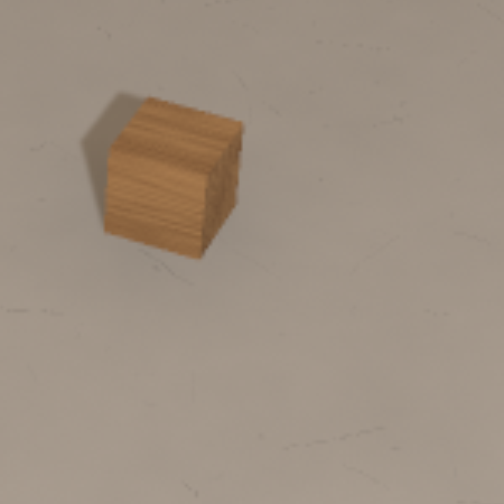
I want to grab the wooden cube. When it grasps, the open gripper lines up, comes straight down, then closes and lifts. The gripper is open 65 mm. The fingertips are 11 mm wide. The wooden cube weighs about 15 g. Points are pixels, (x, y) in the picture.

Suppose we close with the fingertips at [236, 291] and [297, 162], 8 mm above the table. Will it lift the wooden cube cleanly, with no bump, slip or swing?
No.
